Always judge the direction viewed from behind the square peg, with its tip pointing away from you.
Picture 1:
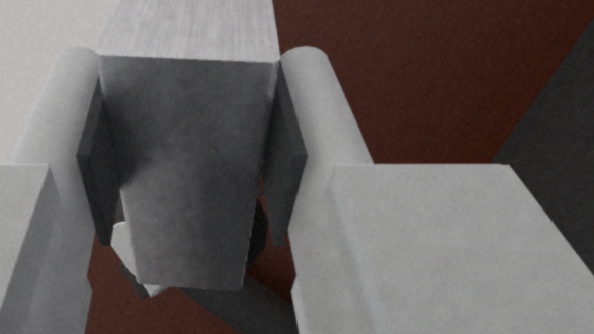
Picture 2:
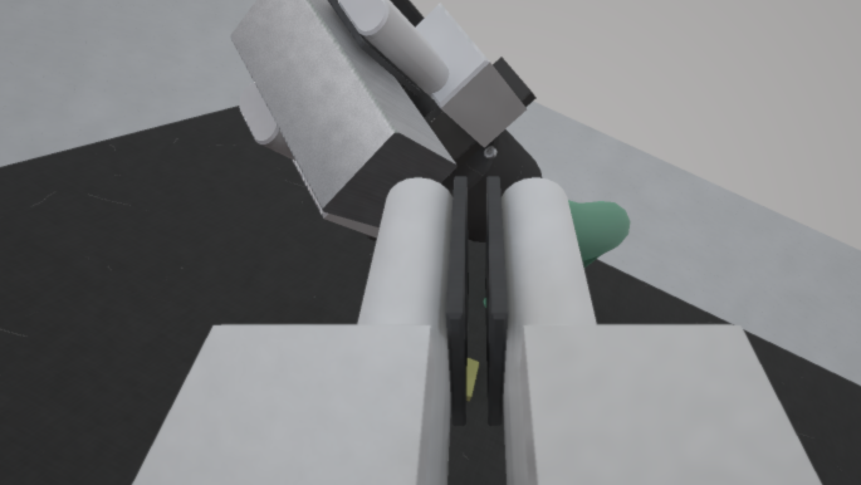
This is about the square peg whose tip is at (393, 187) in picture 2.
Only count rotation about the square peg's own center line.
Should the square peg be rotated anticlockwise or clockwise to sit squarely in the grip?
anticlockwise
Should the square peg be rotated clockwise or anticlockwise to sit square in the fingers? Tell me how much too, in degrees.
anticlockwise, 4.5°
